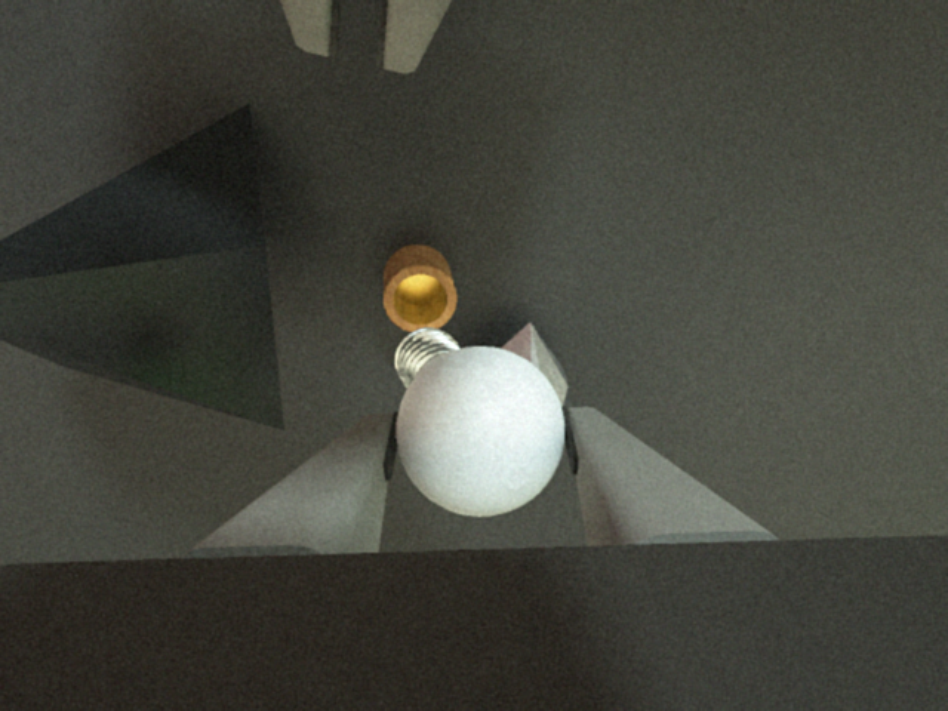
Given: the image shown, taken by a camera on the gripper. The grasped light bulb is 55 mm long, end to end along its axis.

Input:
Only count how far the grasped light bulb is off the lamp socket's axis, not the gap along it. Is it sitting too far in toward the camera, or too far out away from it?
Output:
Too far in toward the camera
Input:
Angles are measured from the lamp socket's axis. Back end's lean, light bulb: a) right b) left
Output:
a
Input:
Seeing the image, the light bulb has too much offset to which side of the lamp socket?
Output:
The left
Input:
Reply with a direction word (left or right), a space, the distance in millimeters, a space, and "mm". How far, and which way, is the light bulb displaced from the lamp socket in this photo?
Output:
left 0.9 mm
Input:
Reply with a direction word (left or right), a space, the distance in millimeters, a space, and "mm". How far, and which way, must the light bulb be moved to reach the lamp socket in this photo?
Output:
right 0.9 mm
